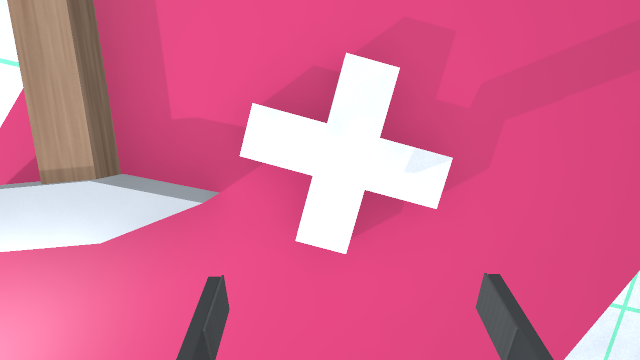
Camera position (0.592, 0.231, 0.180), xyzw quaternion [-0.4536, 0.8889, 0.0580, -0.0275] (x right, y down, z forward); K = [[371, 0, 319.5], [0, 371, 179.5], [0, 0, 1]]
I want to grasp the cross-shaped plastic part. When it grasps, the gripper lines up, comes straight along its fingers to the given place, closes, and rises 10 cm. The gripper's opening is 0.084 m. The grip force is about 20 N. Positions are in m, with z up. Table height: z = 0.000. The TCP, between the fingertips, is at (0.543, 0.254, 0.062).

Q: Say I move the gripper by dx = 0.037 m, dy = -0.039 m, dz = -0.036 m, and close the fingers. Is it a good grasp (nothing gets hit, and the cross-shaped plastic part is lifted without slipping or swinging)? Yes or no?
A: No

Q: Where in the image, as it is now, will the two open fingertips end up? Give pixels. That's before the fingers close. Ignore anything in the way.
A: (267, 132) and (472, 130)

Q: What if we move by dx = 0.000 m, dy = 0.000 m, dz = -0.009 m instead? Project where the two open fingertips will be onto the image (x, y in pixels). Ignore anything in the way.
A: (233, 281) and (468, 279)

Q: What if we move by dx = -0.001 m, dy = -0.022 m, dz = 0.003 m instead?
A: (281, 260) and (544, 257)
